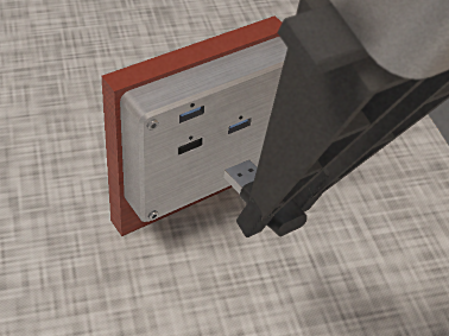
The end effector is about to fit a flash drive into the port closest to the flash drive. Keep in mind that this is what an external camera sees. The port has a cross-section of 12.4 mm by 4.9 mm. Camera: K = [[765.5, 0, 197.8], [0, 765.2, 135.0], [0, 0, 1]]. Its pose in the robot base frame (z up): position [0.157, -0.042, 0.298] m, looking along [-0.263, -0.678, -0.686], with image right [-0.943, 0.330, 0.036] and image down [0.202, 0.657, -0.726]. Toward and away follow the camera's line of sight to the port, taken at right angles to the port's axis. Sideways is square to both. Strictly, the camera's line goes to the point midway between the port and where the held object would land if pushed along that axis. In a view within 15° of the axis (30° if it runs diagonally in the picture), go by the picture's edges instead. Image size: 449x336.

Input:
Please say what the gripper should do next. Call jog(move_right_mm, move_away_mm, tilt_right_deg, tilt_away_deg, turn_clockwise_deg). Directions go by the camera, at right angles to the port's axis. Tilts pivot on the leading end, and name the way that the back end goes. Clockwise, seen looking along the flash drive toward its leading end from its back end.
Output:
jog(1.3, 0.1, -2, 2, -2)

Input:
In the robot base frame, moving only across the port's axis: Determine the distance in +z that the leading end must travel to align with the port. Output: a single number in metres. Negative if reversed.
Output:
0.001

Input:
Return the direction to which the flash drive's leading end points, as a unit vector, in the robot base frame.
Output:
[0.23, -0.97, -0.05]

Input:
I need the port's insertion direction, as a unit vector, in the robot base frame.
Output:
[0.22, -0.98, 0.00]

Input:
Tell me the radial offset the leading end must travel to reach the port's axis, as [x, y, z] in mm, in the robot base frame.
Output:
[-1.1, -0.3, 0.6]

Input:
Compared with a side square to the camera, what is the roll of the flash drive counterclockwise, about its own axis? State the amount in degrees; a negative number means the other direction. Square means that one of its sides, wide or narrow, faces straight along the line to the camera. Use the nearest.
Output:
-35
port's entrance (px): [191, 114]
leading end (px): [236, 168]
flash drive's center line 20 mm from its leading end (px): [266, 199]
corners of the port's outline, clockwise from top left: [179, 114], [204, 105], [203, 113], [179, 123]
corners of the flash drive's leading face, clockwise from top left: [224, 169], [249, 159], [248, 167], [223, 177]
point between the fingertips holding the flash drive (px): [273, 214]
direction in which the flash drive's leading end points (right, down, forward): [-0.54, -0.55, 0.63]
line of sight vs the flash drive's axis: 54°
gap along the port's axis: 0.035 m
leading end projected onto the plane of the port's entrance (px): [189, 116]
